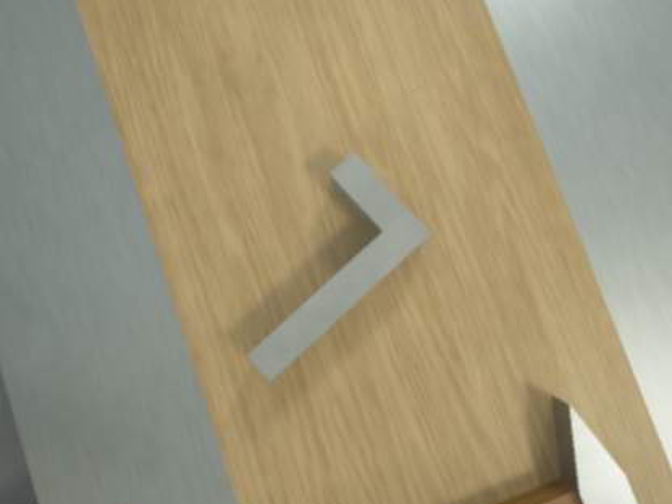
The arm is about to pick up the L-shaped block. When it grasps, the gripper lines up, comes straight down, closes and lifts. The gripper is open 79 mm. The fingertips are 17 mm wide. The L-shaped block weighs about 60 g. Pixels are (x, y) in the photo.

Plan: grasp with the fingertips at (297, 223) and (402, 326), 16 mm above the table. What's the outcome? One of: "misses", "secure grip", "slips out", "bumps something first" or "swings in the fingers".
secure grip
